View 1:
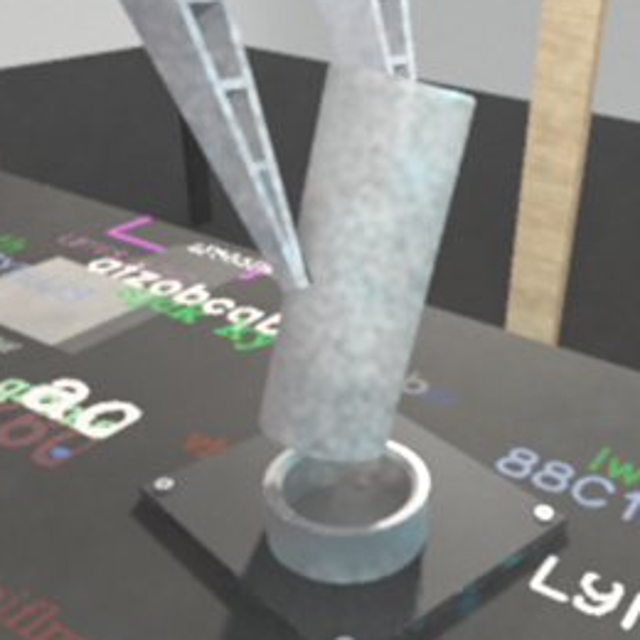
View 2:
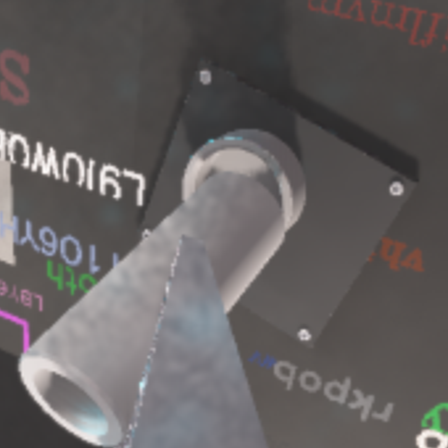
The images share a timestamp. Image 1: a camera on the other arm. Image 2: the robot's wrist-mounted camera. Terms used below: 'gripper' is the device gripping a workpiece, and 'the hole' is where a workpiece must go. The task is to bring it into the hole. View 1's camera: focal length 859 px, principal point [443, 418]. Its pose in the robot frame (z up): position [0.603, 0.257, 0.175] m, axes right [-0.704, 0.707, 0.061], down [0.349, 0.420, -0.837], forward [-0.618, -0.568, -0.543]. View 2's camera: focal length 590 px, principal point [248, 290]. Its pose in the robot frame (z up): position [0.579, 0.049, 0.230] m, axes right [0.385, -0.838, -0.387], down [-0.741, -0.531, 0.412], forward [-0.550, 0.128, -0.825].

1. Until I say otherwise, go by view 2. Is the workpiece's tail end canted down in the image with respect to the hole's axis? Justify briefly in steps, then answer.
Tip at [241, 215]
50 mm back along its center line: [167, 296]
If it were straight, that would be at [177, 265]
The difference has a component of 37.2 px down in the image
At about 2.86 px/mm, that's 37.2 / 2.86 = 13.0 mm
Its tail end leans asin(13.0 / 50) = 15° that way, so its tip points up in the image
Answer: Yes

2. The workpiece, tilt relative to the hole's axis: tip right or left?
Right
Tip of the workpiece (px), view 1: [323, 432]
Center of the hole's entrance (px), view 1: [347, 479]
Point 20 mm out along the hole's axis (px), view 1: [347, 422]
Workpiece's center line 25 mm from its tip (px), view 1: [342, 350]
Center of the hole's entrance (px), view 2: [235, 198]
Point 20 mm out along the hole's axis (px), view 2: [213, 213]
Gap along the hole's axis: 13.1 mm
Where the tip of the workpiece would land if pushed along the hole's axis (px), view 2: [254, 205]
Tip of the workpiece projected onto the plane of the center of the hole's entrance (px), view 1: [324, 468]

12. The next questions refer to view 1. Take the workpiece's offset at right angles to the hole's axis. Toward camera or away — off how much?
5.5 mm away from the camera.

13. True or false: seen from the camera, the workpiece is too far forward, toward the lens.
False
